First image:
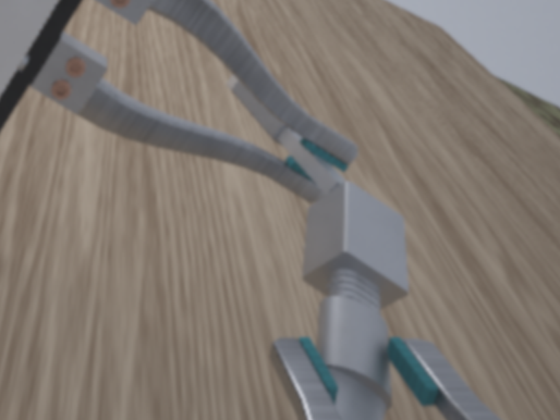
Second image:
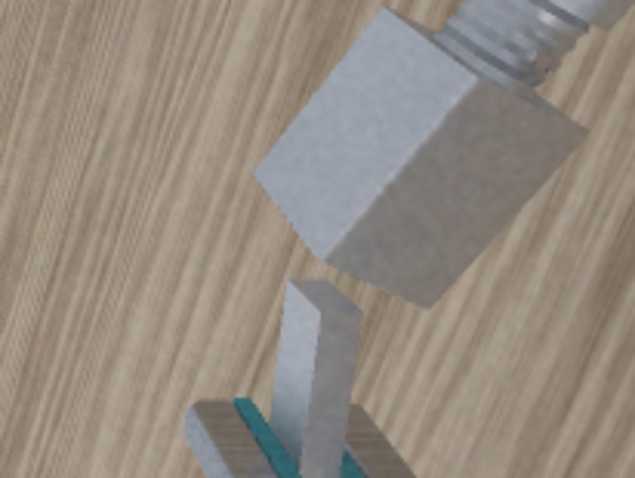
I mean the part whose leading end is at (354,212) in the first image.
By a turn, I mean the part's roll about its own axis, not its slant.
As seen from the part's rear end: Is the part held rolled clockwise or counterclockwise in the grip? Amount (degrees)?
clockwise, 26°
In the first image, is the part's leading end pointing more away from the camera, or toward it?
away
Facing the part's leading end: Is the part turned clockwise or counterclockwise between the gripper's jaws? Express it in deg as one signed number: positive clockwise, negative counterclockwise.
-26
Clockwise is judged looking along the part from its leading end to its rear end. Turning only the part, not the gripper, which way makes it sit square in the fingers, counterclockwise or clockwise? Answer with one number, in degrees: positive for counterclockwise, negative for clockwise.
-26
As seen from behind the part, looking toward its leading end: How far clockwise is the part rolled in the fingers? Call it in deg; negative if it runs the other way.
+26
